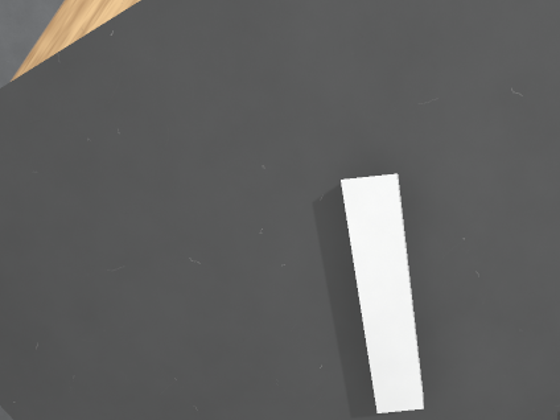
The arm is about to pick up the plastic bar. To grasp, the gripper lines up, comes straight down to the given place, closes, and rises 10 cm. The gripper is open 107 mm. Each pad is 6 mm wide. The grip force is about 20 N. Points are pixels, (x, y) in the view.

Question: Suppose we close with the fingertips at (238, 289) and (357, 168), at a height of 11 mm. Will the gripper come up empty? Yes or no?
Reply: Yes
